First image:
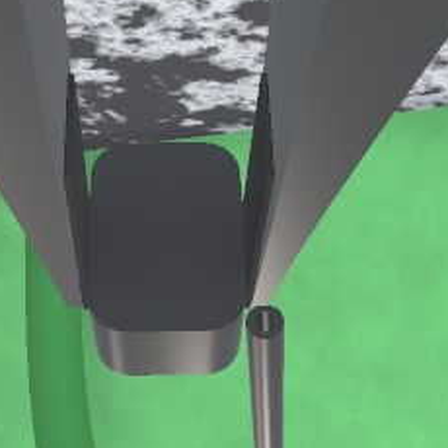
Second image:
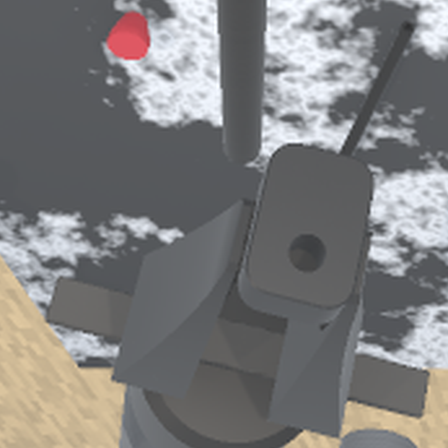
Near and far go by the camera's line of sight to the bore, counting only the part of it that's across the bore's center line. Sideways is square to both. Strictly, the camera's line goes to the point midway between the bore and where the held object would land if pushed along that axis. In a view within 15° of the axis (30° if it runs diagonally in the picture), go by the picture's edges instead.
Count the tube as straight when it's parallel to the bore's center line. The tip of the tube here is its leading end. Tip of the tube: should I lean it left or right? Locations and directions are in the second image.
Left.
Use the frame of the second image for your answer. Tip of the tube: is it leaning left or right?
Right.
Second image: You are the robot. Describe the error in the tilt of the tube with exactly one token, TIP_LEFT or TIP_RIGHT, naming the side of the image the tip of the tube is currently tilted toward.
TIP_RIGHT
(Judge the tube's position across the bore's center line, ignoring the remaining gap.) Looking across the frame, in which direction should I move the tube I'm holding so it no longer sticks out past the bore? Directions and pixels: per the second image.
To the right.
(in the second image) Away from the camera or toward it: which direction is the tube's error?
Away from the camera.
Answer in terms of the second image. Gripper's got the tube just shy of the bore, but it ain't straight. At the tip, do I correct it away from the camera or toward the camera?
Toward
